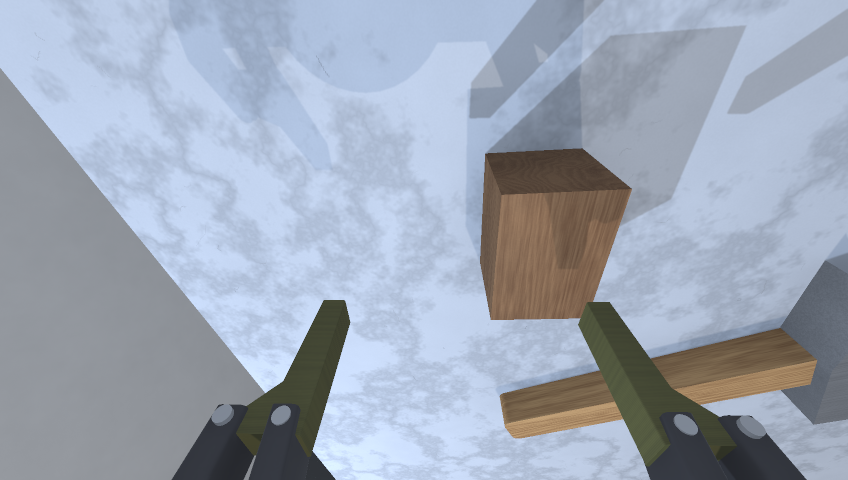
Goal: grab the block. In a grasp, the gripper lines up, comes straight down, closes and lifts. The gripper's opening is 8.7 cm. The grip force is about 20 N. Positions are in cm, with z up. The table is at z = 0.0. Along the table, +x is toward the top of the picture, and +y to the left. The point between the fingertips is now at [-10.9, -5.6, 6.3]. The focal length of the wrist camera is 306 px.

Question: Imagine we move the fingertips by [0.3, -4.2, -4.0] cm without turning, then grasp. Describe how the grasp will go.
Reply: It's held firmly, and lifts cleanly.

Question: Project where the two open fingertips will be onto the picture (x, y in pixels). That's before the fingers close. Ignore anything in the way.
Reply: [454, 245] and [642, 245]

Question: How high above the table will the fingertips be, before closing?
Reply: 2.3 cm

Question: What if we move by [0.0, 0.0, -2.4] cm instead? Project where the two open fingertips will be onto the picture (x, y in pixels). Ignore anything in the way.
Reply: [360, 270] and [560, 271]

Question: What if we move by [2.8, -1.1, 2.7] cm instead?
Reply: [348, 318] and [704, 321]

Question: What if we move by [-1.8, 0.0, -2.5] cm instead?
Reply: [365, 298] and [549, 300]
